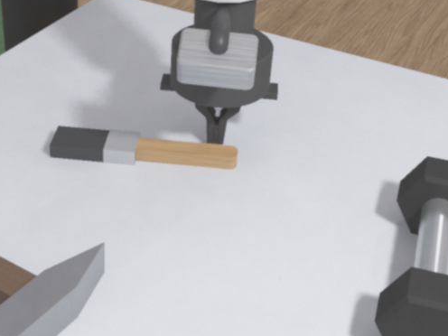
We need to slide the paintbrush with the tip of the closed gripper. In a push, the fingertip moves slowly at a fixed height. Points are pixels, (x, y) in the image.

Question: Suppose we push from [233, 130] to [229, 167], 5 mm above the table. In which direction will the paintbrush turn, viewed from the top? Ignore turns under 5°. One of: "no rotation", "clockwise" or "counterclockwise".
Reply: clockwise
